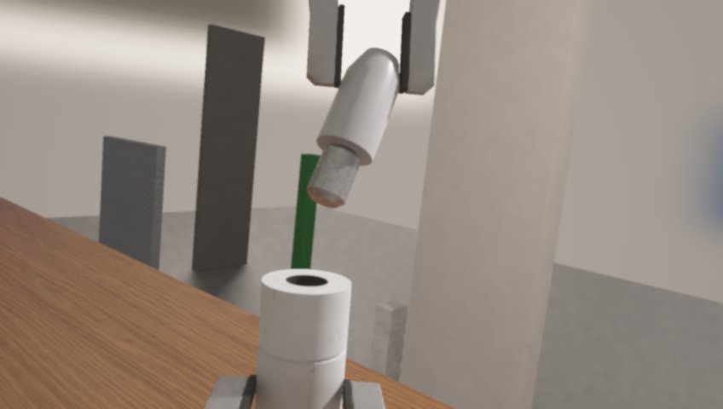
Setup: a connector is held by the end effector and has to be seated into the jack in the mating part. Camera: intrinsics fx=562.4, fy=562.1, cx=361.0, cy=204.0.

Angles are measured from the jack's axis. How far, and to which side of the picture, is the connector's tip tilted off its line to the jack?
17.4° to the left

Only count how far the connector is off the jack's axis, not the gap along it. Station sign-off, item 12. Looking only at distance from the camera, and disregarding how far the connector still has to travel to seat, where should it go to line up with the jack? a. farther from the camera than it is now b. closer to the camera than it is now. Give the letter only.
b

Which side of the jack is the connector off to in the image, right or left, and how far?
Right, 2.6 mm

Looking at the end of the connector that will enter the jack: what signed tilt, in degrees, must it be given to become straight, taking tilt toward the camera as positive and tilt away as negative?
-24.9°
